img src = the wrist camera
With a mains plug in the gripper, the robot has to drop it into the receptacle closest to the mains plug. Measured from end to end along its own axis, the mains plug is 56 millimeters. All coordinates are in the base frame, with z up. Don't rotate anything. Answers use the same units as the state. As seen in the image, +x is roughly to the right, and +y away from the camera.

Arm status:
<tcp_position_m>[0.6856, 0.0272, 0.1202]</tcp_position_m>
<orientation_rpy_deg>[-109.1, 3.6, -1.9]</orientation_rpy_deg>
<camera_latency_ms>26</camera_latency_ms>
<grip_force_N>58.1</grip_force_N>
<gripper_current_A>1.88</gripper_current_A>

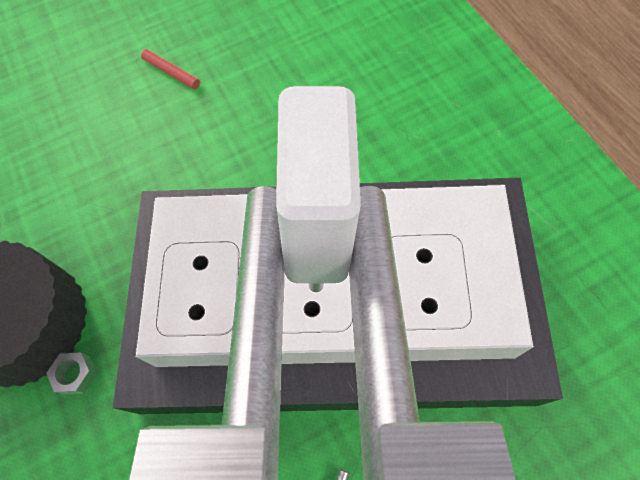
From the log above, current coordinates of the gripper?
[0.6856, 0.0272, 0.1202]
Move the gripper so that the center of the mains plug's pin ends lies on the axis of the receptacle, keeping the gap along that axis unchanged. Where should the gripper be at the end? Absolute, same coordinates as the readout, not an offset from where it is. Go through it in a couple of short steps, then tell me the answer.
Now at [0.6856, 0.0272, 0.1202]
Move by [-0.0034, 0.0041, 0.0000]
x: 0.6856 - 0.0034 = 0.6822
y: 0.0272 + 0.0041 = 0.0313
z: 0.1202 + 0.0000 = 0.1202
Answer: [0.6822, 0.0313, 0.1202]
